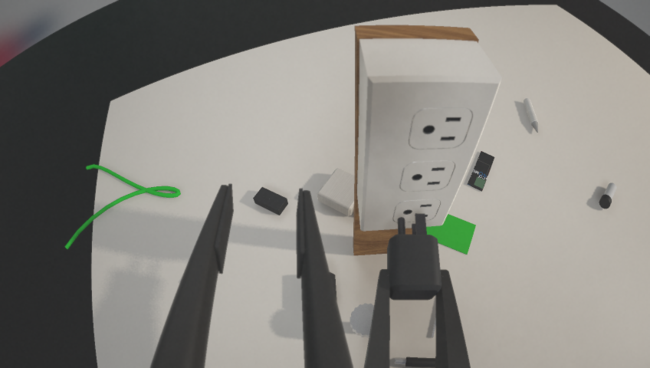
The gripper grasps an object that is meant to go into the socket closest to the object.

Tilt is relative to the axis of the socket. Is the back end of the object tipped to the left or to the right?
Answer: left

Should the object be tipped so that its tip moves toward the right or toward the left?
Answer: Its tip should move toward the left.

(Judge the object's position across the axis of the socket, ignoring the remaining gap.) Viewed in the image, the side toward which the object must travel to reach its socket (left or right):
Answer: Right
